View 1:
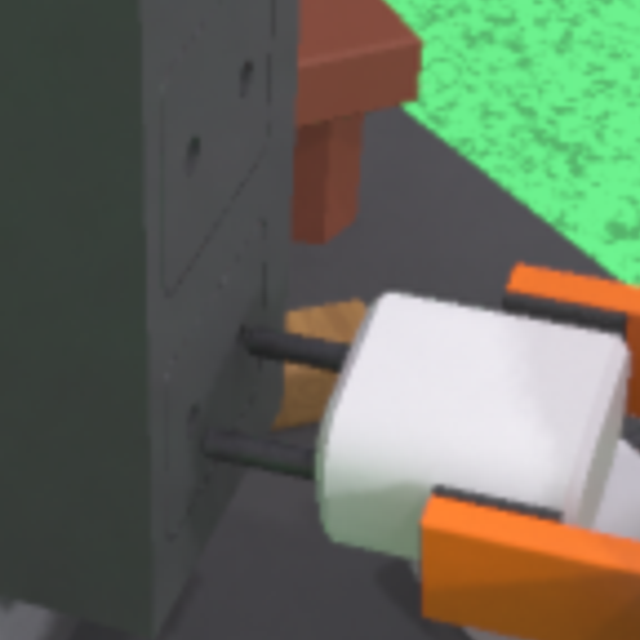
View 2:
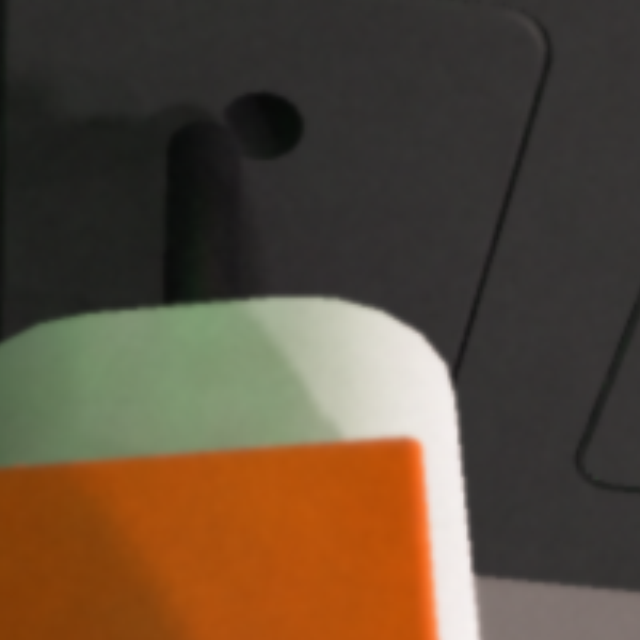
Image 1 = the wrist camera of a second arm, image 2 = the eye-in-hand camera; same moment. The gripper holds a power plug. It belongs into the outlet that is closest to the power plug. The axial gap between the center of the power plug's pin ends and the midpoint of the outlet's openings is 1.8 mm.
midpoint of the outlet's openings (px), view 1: [216, 380]
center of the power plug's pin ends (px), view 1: [228, 390]
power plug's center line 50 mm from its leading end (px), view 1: [576, 462]
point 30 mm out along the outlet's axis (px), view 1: [420, 430]
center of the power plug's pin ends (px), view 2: [223, 264]
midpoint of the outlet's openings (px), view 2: [243, 246]
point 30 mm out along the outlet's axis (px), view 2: [222, 631]
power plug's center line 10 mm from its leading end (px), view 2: [223, 381]
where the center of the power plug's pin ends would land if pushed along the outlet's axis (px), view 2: [224, 244]
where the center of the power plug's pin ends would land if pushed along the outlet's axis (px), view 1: [216, 387]
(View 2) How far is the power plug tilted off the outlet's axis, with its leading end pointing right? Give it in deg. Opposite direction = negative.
-2
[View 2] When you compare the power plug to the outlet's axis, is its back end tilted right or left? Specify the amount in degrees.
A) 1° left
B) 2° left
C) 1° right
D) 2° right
D
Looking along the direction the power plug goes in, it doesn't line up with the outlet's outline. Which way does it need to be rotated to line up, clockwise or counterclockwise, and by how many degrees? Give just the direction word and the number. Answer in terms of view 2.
clockwise 13
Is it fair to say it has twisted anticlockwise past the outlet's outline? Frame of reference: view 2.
Yes
